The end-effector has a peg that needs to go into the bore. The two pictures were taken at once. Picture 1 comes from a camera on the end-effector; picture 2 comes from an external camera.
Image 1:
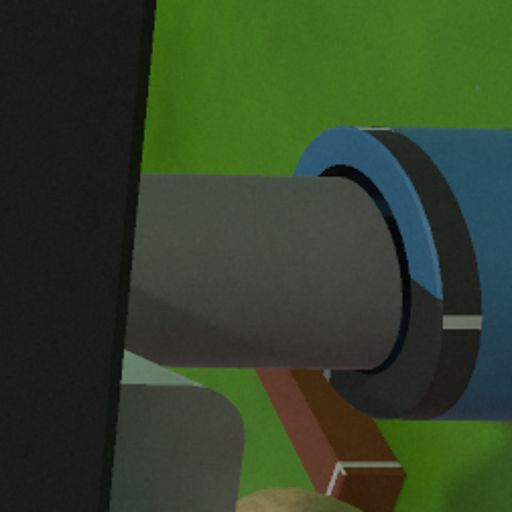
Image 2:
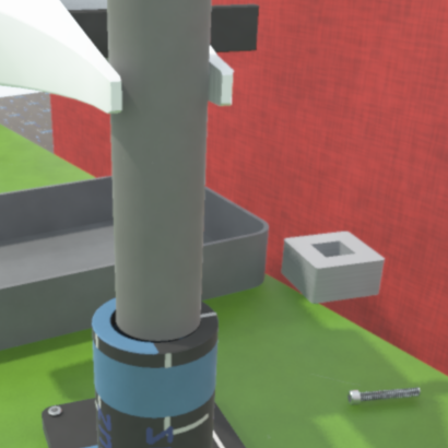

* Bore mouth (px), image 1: [349, 266]
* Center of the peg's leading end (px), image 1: [346, 270]
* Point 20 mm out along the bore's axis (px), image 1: [203, 263]
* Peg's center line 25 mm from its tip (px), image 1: [164, 267]
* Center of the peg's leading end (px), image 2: [158, 318]
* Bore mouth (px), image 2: [155, 319]
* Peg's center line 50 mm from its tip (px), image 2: [158, 153]
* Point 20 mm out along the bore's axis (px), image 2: [155, 257]
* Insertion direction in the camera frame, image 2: [0.00, 0.88, 0.48]
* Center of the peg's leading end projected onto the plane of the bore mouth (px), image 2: [158, 319]
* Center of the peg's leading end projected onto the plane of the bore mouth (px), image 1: [347, 270]
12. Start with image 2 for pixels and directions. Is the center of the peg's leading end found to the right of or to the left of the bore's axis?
Right
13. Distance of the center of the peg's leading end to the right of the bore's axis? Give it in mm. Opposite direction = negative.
0.9
